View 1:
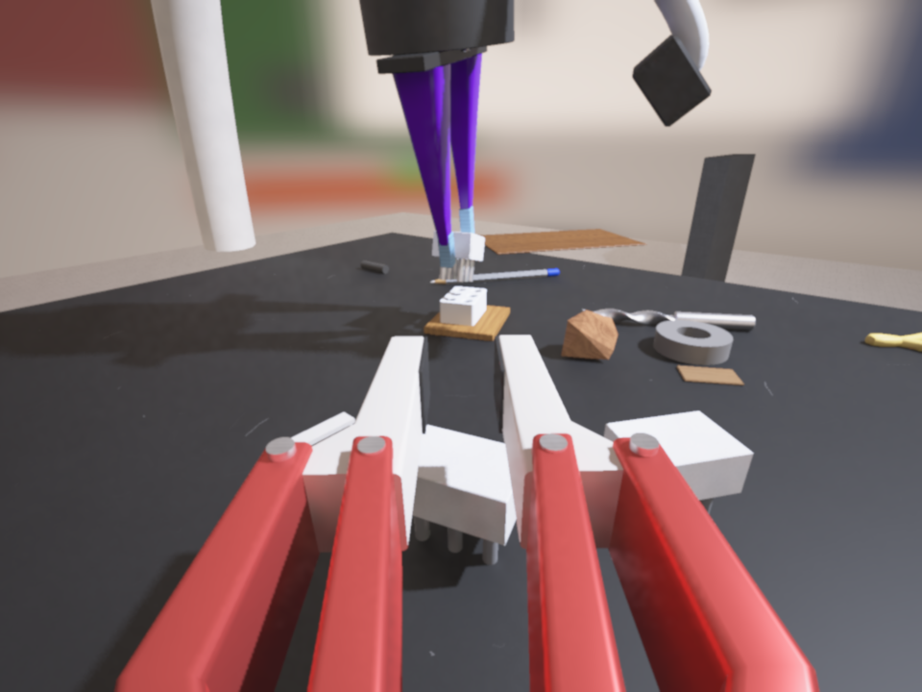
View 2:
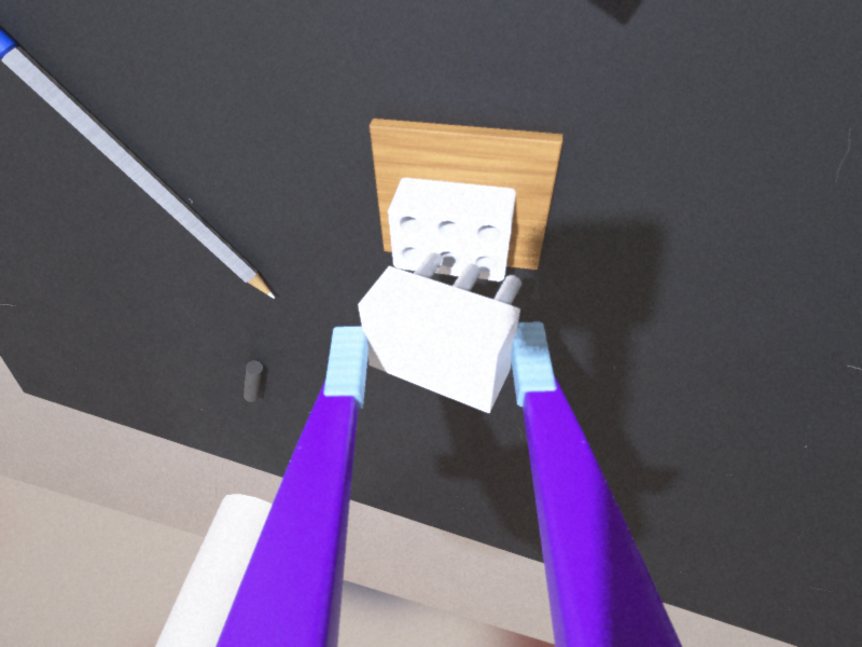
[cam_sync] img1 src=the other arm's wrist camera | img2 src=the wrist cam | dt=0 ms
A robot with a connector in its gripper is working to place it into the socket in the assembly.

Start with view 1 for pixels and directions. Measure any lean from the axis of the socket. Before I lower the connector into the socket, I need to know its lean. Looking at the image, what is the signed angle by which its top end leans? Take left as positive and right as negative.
-5°
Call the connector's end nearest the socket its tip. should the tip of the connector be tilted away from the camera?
yes
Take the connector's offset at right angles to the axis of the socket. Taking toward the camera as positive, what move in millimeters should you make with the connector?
-9 mm
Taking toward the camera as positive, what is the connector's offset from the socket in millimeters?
9 mm
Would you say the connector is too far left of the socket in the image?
Yes
